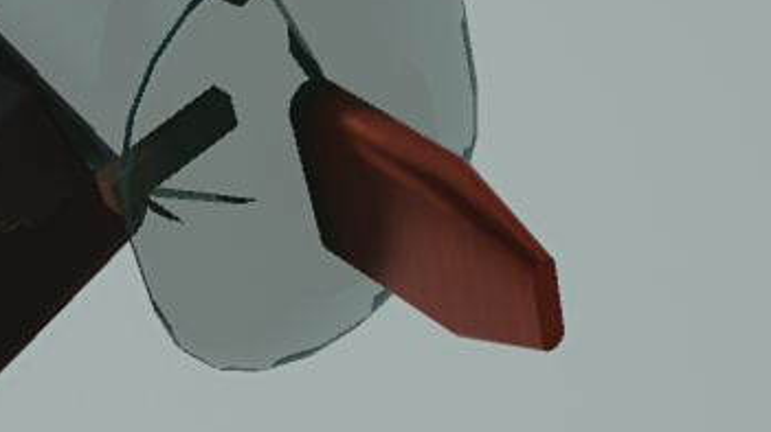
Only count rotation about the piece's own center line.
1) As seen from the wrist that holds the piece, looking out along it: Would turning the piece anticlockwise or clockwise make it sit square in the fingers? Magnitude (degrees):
10 degrees clockwise
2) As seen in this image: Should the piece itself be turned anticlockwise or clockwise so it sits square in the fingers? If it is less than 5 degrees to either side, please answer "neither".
Anticlockwise
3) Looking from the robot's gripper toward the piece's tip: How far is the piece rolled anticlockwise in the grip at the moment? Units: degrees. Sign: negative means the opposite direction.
10
